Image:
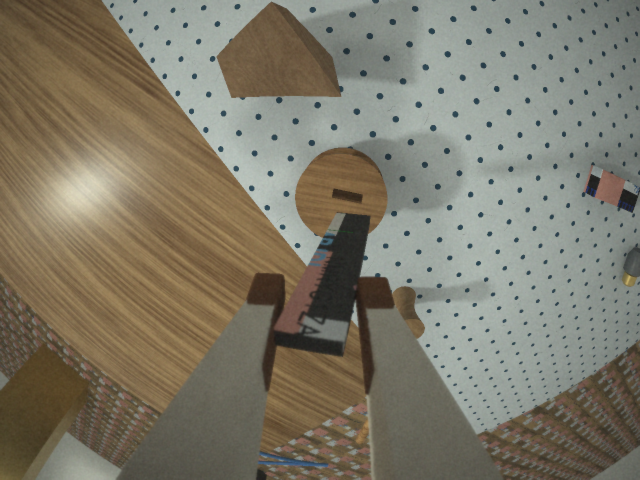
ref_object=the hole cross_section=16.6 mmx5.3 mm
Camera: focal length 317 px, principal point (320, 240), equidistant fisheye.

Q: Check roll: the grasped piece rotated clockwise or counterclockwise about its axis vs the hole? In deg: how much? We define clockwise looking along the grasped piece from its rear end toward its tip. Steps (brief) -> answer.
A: Across its tip, its midline runs from (336, 217) to (370, 220)
Matched to the hole, that would run from (336, 214) to (369, 222)
So it's rolled about 8° counterclockwise
Final answer: 8° counterclockwise
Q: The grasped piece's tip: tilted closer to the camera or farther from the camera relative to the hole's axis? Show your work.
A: Tip at (353, 218)
50 mm back along its center line: (337, 264)
If it were straight, that would be at (351, 272)
The difference has a component of 6.2 px closer to the camera
At about 2.57 px/mm, that's 6.2 / 2.57 = 2.4 mm
Its rear end leans asin(2.4 / 50) = 3° that way, so its tip points farther from the camera
Final answer: farther
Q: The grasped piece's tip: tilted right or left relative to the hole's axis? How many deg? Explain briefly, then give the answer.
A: Tip at (353, 218)
50 mm back along its center line: (337, 264)
If it were straight, that would be at (351, 272)
The difference has a component of 14.7 px left
At about 2.97 px/mm, that's 14.7 / 2.97 = 4.9 mm
Its rear end leans asin(4.9 / 50) = 6° that way, so its tip points right
Final answer: 6° right
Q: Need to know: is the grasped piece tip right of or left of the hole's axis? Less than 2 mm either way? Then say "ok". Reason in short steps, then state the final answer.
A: Tip at (353, 218), hole at (347, 196)
Gap along the axis ≈ 22.7 mm
Pushed straight in, it lands at (353, 203)
Its miss has a component of 6.7 px right
Scale that way ≈ 1.84 px/mm
Offset = 6.7 / 1.84 = 3.6 mm
Final answer: right
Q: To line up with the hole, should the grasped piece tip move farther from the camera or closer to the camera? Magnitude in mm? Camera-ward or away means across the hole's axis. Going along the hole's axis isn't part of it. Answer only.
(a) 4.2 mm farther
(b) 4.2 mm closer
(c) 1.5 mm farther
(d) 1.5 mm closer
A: b
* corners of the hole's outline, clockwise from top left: (333, 188), (363, 194), (361, 203), (331, 197)
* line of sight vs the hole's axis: 17°
